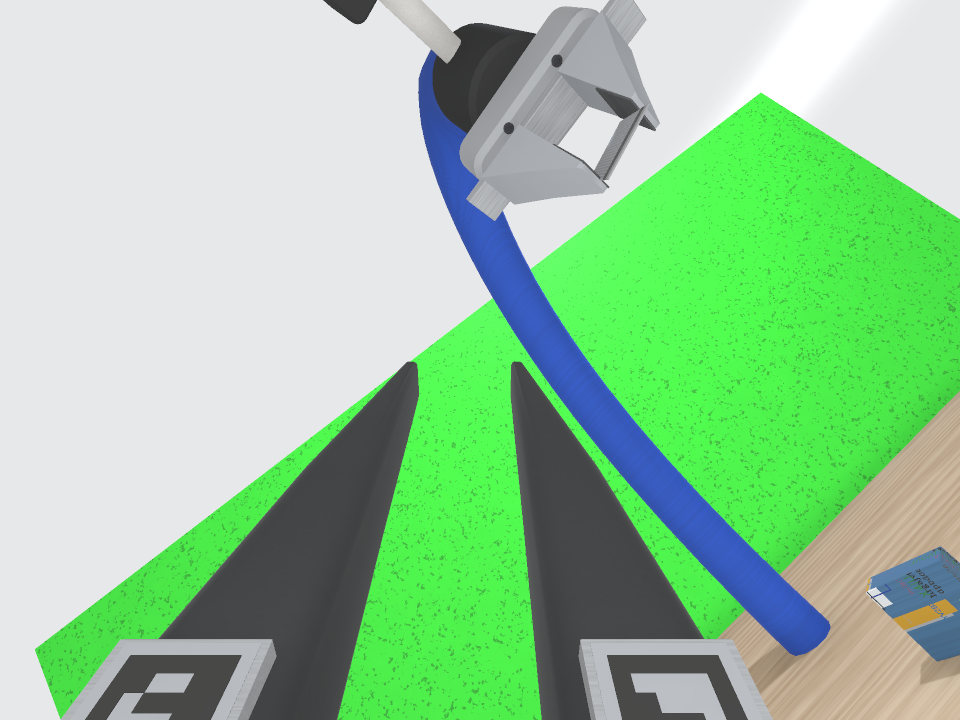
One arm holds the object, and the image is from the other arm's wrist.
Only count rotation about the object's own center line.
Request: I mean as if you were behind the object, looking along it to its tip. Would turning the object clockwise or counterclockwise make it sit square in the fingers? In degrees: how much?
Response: Counterclockwise, 12°
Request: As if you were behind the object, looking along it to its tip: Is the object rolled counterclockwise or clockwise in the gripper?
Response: Clockwise
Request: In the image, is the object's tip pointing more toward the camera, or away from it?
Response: Toward
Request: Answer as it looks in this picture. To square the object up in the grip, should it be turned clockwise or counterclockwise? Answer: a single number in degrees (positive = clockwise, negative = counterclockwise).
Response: 12
